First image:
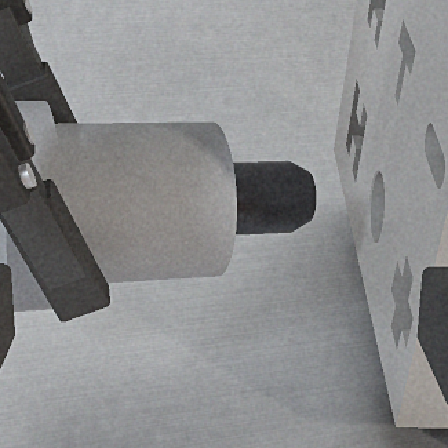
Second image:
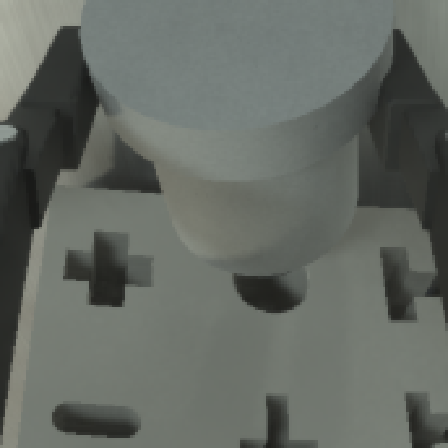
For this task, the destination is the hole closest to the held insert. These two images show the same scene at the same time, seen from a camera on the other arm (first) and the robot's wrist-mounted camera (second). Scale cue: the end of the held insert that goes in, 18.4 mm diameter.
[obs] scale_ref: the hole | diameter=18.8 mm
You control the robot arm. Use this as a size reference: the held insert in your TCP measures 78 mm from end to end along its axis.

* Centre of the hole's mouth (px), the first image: [376, 207]
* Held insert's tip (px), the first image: [306, 196]
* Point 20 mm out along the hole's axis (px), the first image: [301, 204]
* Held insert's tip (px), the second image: [271, 252]
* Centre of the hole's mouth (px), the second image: [271, 279]
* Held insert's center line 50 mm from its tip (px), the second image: [251, 116]
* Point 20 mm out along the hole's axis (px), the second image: [285, 234]
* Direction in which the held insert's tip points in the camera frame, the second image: [0.09, 0.69, 0.72]
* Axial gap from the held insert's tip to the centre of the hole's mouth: 19.5 mm
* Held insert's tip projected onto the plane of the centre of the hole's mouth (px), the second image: [258, 294]
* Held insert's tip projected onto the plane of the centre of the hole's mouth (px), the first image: [381, 199]

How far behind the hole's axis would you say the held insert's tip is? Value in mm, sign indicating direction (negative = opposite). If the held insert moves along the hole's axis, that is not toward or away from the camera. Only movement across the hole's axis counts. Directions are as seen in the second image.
-5.5

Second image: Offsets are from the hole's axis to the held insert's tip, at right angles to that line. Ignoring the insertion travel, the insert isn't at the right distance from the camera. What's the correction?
Move it farther from the camera.

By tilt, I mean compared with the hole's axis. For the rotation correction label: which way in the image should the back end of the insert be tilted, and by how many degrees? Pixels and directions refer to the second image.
Right, 12°

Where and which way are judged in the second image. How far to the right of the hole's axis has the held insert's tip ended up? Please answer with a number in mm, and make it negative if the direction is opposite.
-2.0

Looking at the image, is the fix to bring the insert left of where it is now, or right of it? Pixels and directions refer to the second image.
The fix is to bring it right.

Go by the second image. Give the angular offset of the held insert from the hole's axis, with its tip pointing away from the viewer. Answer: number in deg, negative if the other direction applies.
7

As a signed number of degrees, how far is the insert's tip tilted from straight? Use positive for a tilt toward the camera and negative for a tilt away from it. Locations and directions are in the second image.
-7°

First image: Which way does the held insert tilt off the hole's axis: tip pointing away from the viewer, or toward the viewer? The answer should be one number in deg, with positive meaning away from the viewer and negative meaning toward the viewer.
13
